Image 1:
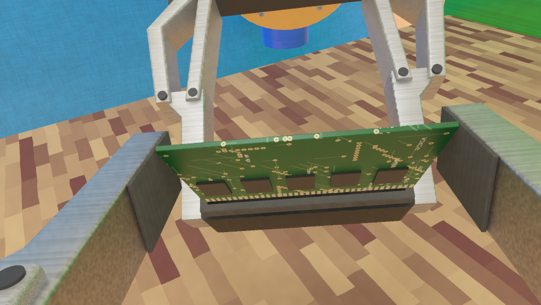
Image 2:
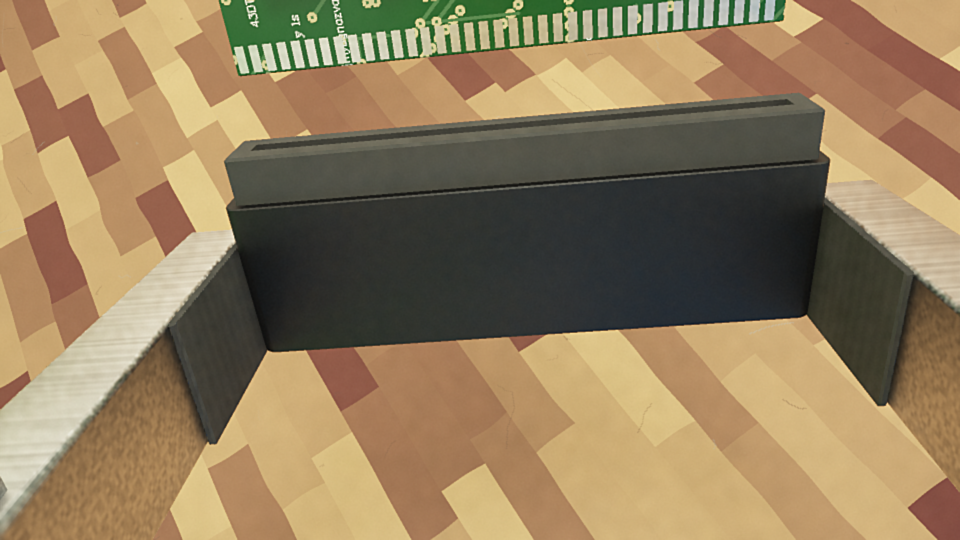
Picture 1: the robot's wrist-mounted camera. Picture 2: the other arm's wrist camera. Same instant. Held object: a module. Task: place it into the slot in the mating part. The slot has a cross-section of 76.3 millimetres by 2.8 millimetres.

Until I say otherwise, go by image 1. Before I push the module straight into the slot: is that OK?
Not yet. Shift the module 0.8 mm to the left and 2.7 mm further from the camera. Then push it straight in.
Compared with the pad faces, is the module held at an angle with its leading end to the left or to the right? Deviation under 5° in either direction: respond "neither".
neither
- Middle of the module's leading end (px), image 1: (306, 192)
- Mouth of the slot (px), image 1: (304, 194)
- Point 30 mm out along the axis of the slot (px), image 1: (301, 166)
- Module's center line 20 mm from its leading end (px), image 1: (304, 174)
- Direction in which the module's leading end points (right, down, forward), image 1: [0.10, 0.38, 0.92]
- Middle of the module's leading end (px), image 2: (503, 48)
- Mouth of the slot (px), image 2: (515, 125)
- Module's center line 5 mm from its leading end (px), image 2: (500, 10)
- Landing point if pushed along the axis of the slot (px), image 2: (509, 120)
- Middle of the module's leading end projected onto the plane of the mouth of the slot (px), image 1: (306, 200)
